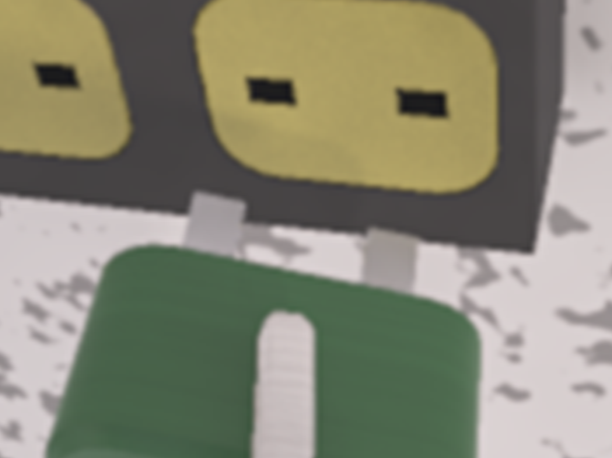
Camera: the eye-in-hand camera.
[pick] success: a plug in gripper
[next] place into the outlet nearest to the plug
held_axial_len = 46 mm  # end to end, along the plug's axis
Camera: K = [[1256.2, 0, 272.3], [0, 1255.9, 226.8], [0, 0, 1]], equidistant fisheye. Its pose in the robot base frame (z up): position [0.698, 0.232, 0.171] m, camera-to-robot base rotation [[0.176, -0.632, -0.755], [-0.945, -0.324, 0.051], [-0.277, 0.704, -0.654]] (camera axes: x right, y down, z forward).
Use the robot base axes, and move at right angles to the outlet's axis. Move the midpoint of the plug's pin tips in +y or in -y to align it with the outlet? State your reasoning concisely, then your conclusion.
Move right ≈ -0.8 mm, along [-0.04, -1.00, 0.00]
Move away from the camera ≈ 1.7 mm, along [-1.00, 0.04, 0.00]
y: -0.8 × -1.0 + 1.7 × 0.04 = 0.9 mm
Answer: +y
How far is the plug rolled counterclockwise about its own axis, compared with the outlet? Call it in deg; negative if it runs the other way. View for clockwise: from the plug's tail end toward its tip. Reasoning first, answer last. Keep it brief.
Across its tip, its midline runs from [194, 201] to [415, 246]
Matched to the outlet, that would run from [195, 223] to [418, 224]
So it's rolled about 16° clockwise
Answer: -16
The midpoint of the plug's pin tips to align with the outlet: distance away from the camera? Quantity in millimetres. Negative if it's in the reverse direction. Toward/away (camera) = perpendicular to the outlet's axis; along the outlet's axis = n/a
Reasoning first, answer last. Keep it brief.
Tip at [305, 223], outlet at [345, 97]
Gap along the axis ≈ 26.5 mm
Pushed straight in, it lands at [354, 90]
Its miss has a component of 9.2 px toward the camera
Scale that way ≈ 5.28 px/mm
Offset = 9.2 / 5.28 = 1.7 mm
Answer: 1.7
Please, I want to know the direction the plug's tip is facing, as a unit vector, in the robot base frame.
[-0.07, 0.13, -0.99]
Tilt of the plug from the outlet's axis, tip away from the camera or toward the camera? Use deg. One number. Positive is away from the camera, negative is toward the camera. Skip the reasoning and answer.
4
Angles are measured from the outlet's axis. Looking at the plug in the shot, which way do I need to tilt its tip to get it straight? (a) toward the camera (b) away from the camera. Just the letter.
a
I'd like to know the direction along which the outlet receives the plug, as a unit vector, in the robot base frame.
[0.00, 0.00, -1.00]
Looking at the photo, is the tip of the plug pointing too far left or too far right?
It's pointing too far left.
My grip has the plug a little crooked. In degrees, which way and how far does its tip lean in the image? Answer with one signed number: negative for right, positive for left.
7°
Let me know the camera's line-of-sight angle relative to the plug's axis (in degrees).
45°
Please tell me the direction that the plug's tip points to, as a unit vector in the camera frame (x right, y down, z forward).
[0.14, -0.69, 0.71]
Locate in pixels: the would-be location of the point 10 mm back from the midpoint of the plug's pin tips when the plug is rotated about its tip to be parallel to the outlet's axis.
[283, 282]
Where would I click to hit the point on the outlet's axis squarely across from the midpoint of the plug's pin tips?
[295, 230]
